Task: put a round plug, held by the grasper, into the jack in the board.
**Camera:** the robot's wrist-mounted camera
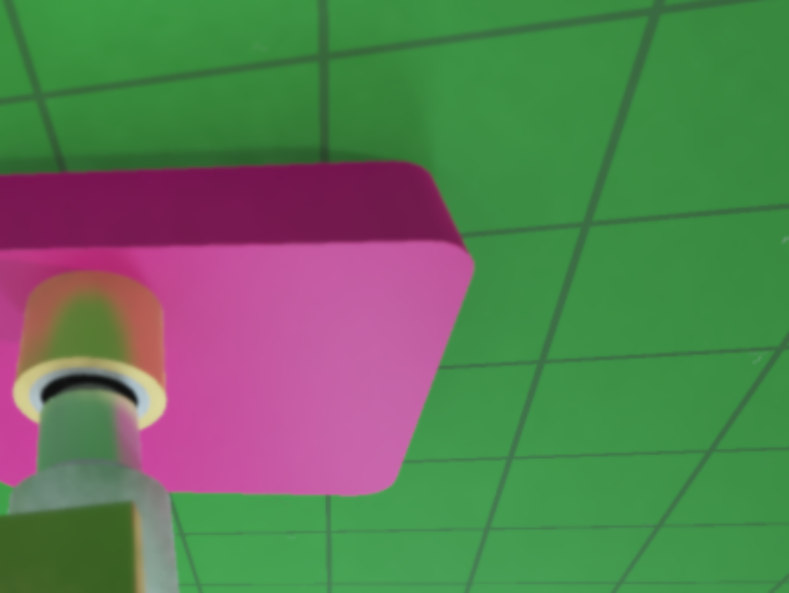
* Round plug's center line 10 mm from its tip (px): (89, 471)
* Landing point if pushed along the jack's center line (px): (88, 399)
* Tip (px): (88, 403)
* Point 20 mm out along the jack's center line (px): (80, 550)
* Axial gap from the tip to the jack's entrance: 1 mm
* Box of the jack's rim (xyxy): [40, 373, 138, 424]
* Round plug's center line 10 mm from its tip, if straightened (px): (84, 472)
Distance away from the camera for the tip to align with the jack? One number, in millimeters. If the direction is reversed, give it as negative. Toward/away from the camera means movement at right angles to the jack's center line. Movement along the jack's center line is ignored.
0
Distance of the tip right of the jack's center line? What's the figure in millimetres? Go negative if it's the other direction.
0
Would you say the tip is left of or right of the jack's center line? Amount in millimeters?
0 mm
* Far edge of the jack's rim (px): (87, 424)
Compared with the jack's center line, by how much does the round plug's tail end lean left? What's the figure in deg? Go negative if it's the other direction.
-3.5
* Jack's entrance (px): (89, 399)
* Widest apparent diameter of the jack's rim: 99 px
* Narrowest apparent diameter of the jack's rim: 51 px
